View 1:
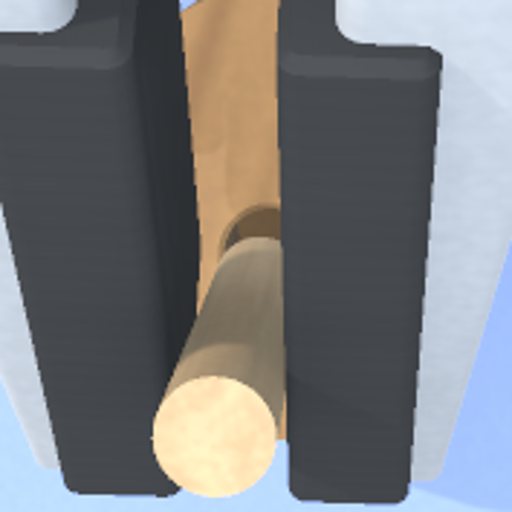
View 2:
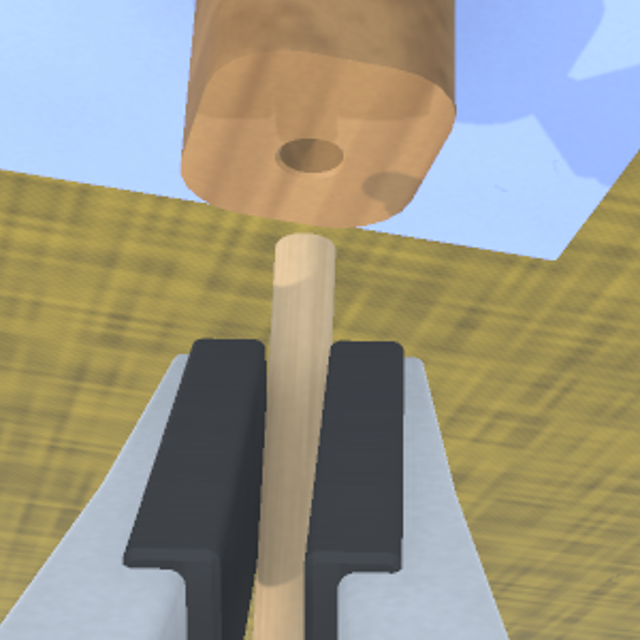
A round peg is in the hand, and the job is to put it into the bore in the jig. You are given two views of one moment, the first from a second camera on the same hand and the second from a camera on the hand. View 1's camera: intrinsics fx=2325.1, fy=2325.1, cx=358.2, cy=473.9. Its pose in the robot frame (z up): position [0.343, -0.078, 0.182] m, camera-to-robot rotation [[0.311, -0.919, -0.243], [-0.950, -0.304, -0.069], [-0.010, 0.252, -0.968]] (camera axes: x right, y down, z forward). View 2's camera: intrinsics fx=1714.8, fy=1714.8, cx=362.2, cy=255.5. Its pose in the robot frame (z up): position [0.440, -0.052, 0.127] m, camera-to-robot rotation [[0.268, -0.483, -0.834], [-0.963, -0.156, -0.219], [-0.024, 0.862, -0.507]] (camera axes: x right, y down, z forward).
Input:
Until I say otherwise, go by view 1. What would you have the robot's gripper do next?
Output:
It's lined up and straight, so guide it straight in.
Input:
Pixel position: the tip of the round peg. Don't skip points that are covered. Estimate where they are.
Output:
[260, 281]
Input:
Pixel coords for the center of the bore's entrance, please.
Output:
[270, 255]
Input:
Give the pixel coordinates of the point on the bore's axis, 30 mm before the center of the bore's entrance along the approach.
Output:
[240, 358]
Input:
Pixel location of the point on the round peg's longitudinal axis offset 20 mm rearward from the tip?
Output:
[239, 354]
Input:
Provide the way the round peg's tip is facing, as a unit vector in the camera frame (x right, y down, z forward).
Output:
[0.01, -0.25, 0.97]
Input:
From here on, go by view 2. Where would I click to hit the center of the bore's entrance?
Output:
[311, 158]
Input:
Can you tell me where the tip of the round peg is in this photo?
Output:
[305, 248]
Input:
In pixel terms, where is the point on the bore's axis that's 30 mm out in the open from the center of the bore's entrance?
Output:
[296, 482]
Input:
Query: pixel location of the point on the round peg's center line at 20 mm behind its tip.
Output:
[295, 470]
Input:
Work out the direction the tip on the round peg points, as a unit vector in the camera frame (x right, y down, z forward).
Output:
[0.02, -0.86, 0.51]
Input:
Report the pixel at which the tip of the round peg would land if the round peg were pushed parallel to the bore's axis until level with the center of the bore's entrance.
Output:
[309, 158]
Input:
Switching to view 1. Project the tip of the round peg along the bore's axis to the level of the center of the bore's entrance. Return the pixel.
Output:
[268, 255]
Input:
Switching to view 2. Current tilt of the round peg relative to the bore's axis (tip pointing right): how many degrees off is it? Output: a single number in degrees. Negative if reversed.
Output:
0
